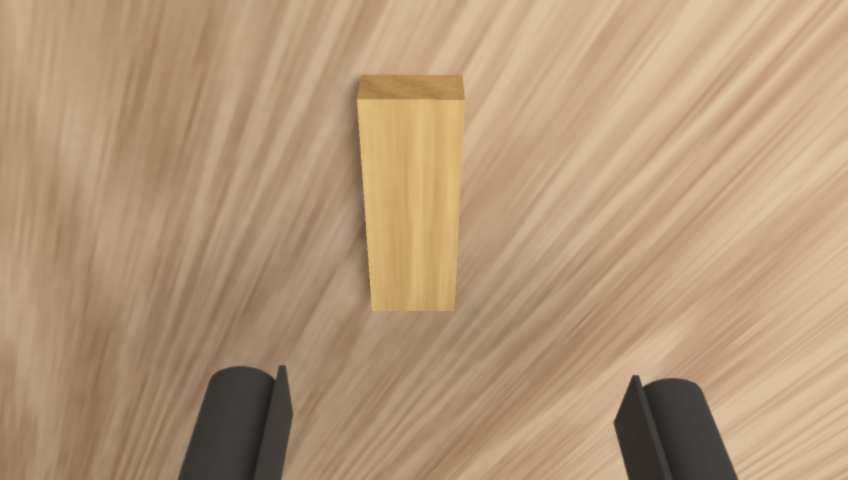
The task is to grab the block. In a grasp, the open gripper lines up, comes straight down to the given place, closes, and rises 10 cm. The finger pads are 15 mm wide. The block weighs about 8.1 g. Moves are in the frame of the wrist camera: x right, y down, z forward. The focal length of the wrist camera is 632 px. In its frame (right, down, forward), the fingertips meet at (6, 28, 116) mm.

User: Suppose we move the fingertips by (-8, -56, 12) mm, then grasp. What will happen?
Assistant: It's held firmly, and lifts cleanly.

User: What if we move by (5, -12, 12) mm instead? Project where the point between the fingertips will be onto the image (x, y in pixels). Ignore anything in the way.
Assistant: (479, 319)

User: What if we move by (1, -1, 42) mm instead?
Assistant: (453, 348)

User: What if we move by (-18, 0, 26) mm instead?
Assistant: (372, 366)
